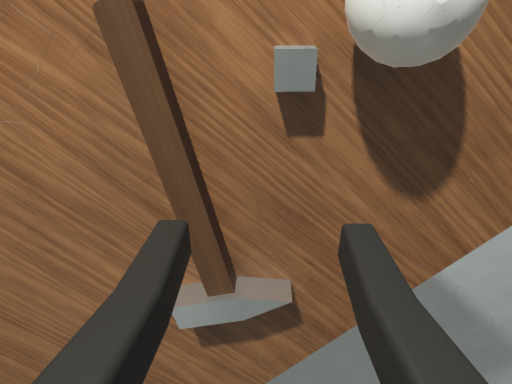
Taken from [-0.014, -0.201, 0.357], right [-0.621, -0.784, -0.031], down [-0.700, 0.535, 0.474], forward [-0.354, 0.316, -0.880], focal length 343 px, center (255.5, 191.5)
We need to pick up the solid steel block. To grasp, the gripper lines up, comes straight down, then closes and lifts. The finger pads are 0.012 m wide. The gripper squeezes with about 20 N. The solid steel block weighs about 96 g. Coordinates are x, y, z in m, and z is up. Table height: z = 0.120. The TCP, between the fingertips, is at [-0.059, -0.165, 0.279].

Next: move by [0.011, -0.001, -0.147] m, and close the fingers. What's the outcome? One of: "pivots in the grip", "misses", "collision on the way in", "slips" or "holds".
collision on the way in

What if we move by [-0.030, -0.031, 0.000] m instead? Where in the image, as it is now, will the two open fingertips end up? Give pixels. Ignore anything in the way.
[339, 253] and [489, 256]

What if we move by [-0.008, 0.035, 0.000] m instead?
[128, 307] and [258, 310]

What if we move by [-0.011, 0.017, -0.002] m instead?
[175, 284] and [309, 287]

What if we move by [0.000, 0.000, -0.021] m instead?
[202, 202] and [328, 204]

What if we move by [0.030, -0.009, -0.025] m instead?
[159, 111] and [296, 113]

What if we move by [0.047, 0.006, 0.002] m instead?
[29, 125] and [208, 127]

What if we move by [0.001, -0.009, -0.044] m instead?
[227, 156] and [337, 158]

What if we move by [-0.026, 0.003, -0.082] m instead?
[251, 181] and [332, 182]
